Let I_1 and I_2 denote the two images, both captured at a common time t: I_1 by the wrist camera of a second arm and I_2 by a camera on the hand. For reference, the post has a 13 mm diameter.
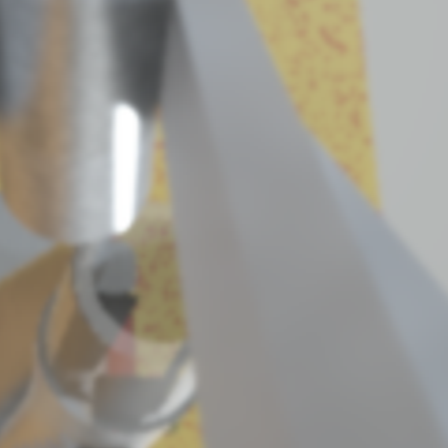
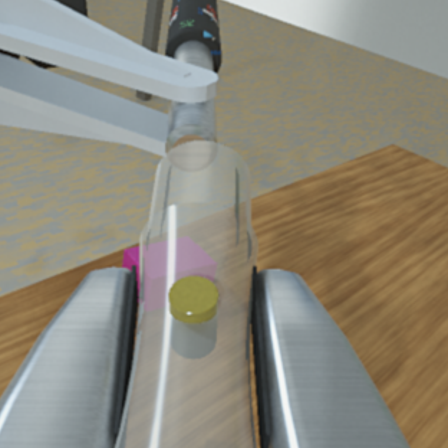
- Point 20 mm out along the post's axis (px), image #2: (190, 194)
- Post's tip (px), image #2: (191, 152)
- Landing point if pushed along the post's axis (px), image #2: (202, 118)
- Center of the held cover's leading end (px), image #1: (158, 278)
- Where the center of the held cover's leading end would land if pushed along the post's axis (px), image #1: (175, 154)
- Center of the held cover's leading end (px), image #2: (203, 179)
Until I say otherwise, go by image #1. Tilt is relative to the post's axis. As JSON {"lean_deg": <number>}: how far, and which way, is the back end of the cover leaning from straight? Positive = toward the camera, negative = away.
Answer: {"lean_deg": 3.2}
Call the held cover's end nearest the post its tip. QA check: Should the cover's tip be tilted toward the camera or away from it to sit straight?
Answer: The tip should be tilted 3.2° toward the camera.
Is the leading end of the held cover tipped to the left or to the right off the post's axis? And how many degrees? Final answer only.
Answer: 8.8 degrees right
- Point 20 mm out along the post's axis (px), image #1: (74, 269)
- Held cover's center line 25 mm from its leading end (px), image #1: (115, 363)
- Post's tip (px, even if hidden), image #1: (74, 181)
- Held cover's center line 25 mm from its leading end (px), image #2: (197, 272)
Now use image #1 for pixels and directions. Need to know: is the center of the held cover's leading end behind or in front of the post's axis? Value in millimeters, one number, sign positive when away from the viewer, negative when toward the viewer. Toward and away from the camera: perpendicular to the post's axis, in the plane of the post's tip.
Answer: 3.4
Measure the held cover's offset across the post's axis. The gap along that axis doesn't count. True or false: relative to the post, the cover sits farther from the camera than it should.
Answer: True
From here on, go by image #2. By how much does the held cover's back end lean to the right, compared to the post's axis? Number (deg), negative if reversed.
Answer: -2.4
